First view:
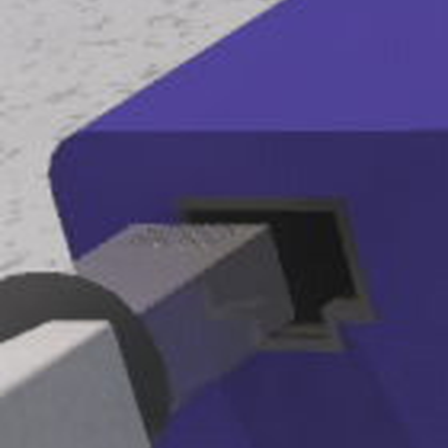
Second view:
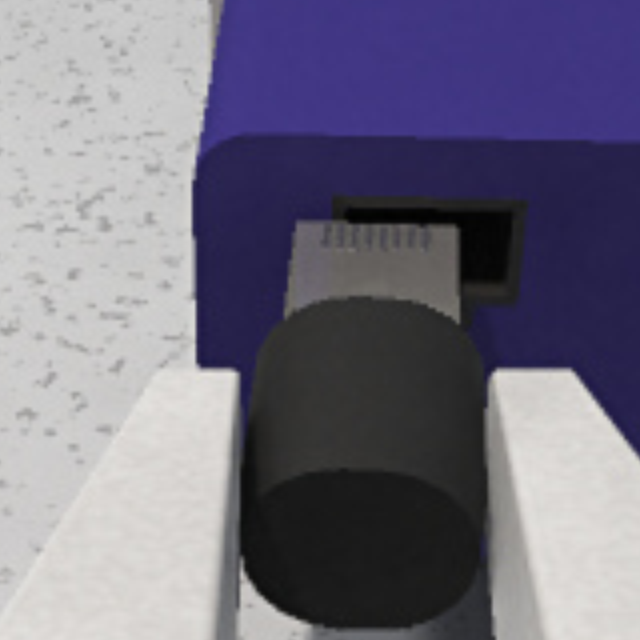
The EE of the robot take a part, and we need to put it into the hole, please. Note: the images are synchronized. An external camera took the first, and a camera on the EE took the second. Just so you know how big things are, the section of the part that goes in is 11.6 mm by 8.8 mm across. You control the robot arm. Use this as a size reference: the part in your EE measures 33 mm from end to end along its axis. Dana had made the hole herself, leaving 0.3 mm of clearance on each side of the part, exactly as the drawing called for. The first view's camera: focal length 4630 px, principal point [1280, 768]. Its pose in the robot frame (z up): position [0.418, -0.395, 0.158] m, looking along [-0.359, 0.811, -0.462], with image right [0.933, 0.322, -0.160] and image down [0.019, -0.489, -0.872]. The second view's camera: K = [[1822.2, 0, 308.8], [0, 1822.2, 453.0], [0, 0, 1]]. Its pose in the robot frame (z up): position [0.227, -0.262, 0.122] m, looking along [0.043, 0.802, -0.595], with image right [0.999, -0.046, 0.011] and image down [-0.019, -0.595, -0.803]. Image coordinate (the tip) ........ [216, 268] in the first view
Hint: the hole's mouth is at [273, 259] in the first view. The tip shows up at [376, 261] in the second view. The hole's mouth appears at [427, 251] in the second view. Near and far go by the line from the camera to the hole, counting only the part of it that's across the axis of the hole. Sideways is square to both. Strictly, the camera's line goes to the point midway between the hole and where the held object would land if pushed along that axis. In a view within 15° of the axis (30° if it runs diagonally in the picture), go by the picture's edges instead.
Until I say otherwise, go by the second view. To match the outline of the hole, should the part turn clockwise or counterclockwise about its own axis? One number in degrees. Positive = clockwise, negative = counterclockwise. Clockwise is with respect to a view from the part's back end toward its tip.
1

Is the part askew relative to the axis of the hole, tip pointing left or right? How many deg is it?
right, 2°

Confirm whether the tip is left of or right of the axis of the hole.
left

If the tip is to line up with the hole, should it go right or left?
right

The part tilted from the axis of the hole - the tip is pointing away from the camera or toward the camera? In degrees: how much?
0°

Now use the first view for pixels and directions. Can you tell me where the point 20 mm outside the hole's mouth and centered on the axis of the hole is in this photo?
[98, 384]

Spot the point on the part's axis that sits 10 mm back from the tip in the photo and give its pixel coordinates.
[126, 329]

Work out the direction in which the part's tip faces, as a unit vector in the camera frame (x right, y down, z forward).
[0.42, -0.48, 0.77]

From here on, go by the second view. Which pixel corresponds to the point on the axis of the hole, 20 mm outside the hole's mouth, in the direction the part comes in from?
[434, 408]

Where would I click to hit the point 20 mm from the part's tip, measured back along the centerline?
[366, 420]

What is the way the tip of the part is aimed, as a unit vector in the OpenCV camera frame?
[0.06, -0.59, 0.80]

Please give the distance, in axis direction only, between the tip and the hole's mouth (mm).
1.5 mm

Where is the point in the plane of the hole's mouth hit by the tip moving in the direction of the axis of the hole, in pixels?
[376, 251]

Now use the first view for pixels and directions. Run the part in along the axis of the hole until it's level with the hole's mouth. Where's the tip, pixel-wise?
[228, 260]
